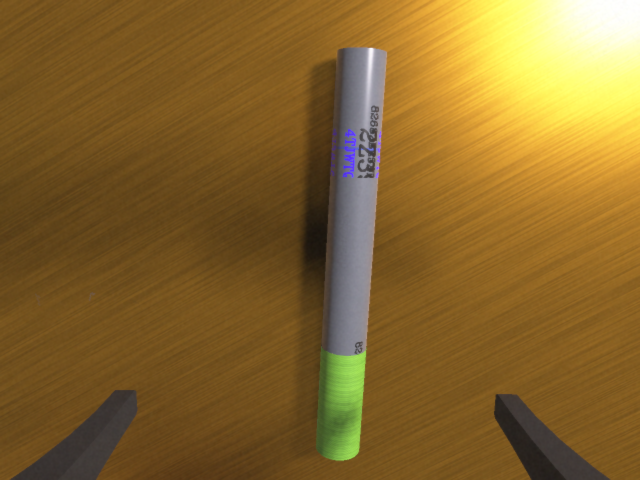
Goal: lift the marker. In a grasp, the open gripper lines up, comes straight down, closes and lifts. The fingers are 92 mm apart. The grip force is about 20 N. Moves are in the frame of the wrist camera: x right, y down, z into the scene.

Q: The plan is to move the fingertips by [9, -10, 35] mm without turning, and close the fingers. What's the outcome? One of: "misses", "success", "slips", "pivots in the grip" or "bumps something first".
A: misses

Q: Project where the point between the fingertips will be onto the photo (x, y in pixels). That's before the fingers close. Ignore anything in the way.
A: [344, 335]

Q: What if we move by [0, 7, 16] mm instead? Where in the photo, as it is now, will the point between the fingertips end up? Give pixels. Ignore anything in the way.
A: [316, 409]

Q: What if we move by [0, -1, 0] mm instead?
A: [316, 396]
